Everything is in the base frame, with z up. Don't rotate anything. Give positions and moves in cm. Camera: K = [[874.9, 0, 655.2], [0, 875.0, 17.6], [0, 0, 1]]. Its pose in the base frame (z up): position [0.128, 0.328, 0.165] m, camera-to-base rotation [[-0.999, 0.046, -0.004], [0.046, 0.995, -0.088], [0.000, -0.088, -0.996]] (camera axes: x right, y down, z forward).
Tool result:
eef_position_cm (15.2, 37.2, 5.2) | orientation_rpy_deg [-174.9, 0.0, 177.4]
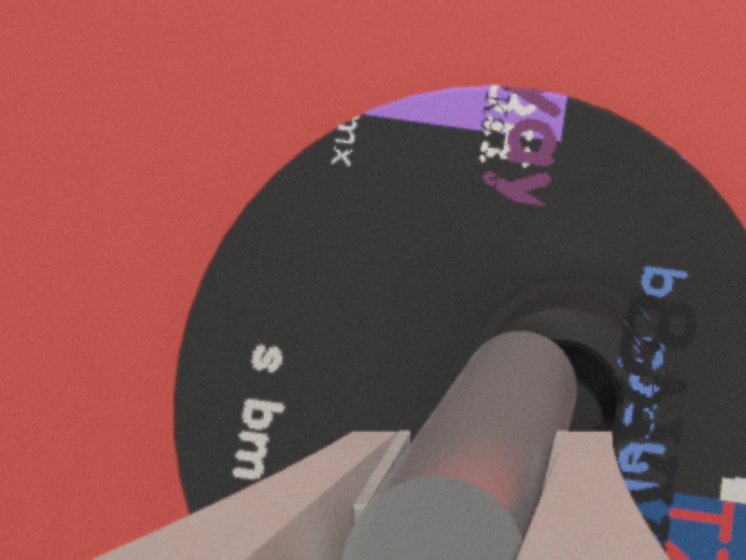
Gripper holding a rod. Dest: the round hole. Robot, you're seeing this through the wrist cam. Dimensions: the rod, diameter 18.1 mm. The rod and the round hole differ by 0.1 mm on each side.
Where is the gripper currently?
(15.2, 37.2, 5.2)
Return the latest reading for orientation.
[-174.9, 0.0, 177.4]
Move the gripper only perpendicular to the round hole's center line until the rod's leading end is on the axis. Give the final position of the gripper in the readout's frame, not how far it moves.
(14.6, 37.6, 5.2)
